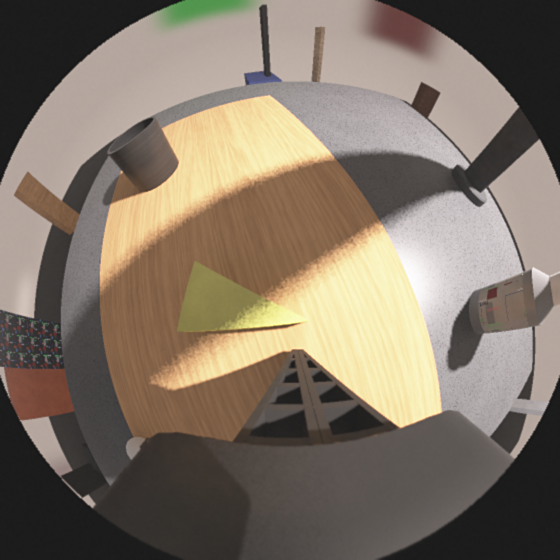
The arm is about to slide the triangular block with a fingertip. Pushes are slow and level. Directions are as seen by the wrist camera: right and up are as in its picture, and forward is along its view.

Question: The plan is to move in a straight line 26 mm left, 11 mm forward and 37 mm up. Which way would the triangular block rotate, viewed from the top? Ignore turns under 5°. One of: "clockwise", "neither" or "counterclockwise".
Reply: counterclockwise

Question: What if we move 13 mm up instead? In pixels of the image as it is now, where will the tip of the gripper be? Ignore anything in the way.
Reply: [297, 341]

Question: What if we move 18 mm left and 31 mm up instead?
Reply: [271, 315]
